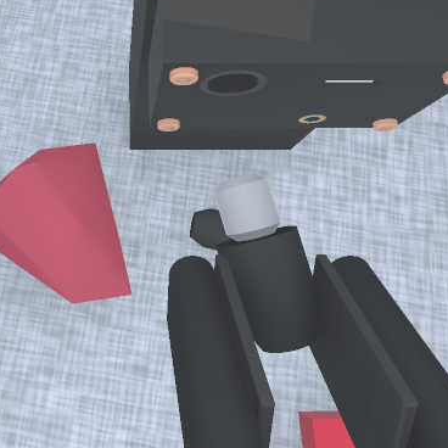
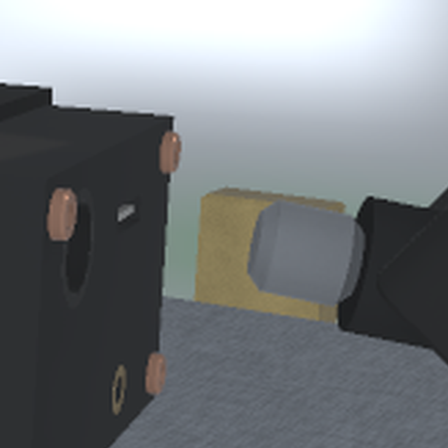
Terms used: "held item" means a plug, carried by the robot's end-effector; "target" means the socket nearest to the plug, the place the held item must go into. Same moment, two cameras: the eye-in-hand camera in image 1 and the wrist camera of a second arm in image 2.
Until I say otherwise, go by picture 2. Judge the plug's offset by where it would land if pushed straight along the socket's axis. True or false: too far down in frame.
False

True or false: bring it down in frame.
True

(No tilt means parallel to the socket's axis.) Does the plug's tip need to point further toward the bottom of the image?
Yes

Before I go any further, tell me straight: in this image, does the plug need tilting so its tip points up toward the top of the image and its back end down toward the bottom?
No

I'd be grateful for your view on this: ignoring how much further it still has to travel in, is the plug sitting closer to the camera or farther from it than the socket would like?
closer

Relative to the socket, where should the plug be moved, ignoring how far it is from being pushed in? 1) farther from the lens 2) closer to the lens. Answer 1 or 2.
1

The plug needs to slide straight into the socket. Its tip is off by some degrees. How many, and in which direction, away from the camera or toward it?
16 degrees, toward the camera.
